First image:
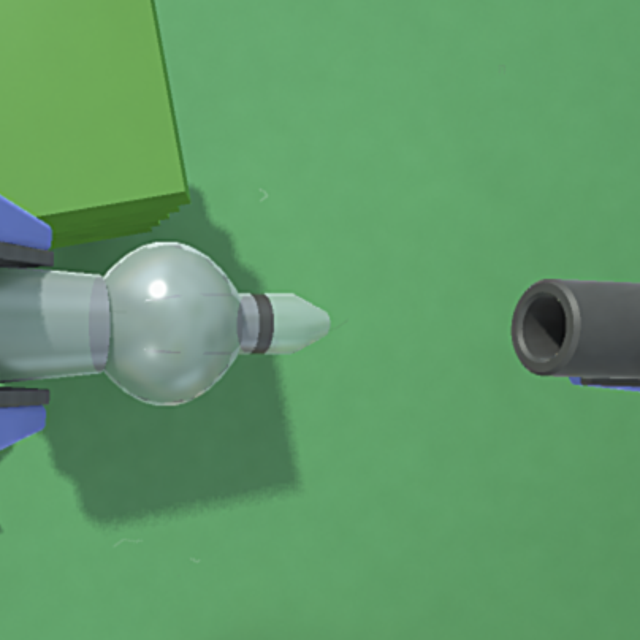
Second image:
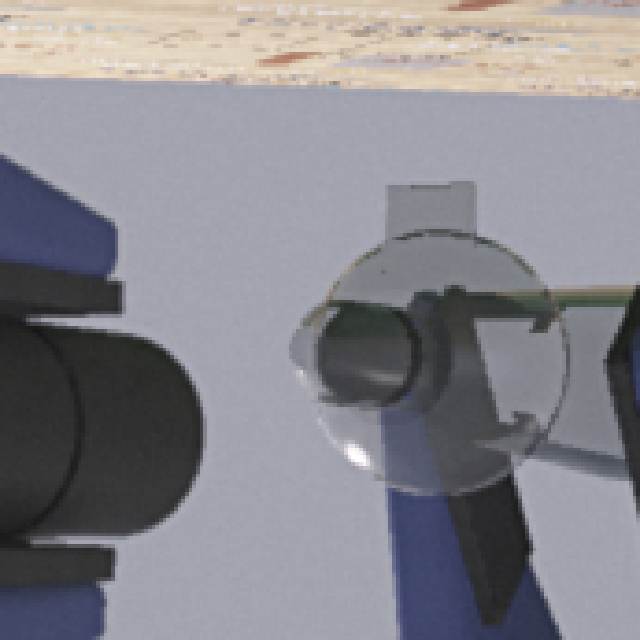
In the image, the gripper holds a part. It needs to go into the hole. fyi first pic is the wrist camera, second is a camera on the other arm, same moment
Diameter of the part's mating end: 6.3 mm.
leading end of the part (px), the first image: (324, 323)
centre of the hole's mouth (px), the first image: (540, 327)
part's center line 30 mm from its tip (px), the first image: (45, 324)
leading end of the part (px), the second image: (309, 349)
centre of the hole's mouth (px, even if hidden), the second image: (118, 435)
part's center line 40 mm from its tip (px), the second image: (564, 376)
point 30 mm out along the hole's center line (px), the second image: (366, 450)
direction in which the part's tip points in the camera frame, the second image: [-0.56, 0.00, -0.83]
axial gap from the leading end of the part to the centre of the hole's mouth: 21.1 mm
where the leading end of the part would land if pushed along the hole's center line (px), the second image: (126, 322)
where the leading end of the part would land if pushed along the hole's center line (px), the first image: (505, 330)
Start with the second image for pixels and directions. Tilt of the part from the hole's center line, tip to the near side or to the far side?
far side
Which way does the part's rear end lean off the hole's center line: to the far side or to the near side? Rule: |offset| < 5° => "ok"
ok
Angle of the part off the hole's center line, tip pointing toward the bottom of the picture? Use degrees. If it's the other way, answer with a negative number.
1
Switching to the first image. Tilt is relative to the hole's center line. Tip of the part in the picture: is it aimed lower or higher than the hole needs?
higher
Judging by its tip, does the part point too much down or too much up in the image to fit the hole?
up
